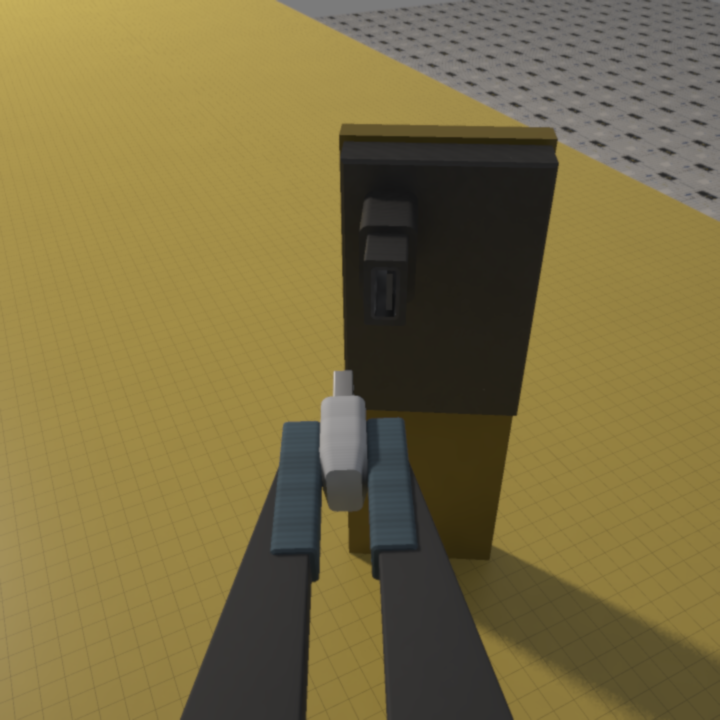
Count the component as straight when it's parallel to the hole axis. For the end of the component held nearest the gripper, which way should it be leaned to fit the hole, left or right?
left

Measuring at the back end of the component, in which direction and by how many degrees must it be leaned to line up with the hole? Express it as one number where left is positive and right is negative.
+5.1°

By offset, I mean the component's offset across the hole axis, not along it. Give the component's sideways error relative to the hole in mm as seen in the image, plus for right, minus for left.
-7 mm

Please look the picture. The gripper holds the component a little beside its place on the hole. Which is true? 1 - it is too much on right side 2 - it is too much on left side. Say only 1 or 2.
2

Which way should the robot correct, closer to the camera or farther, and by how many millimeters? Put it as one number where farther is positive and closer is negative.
-24 mm

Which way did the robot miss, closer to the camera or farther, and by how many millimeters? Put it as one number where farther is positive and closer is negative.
+24 mm
